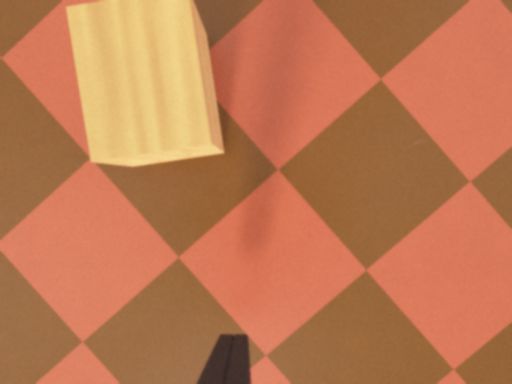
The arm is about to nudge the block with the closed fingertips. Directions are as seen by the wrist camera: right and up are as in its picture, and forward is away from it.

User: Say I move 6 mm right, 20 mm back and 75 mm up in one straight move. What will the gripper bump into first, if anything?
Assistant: Nothing

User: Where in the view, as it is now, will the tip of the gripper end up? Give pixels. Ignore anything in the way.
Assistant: (252, 110)

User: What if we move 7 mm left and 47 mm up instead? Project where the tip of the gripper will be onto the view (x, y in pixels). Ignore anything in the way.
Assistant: (212, 208)
